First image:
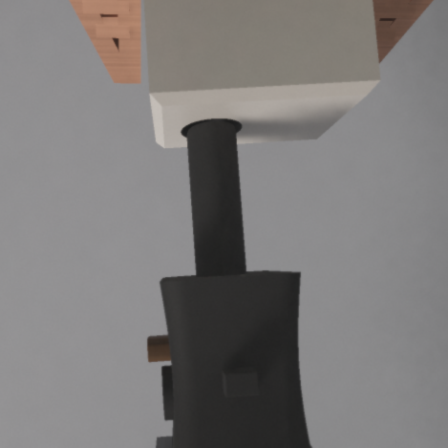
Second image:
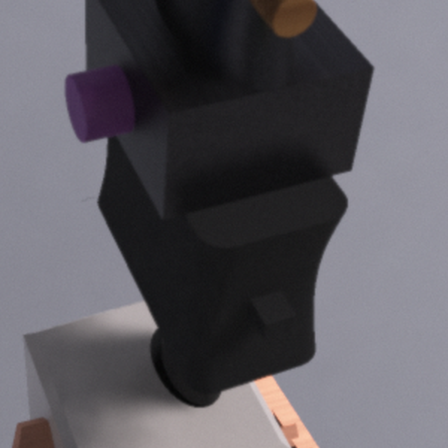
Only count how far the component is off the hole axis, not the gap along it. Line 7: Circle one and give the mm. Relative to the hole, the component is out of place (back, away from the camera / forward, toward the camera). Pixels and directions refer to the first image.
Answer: Forward, toward the camera, 1.2 mm

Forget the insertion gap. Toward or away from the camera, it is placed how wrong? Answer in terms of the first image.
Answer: Too much toward the camera

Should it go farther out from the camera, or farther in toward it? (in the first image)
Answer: Farther out from the camera, 1.2 mm.
